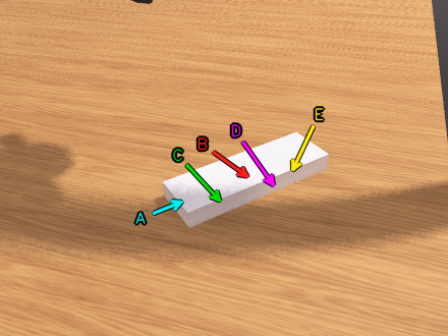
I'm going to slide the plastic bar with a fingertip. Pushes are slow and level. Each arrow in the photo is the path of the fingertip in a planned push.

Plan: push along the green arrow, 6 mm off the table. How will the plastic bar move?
It slides, and turns counterclockwise by about 30° (seen from above).
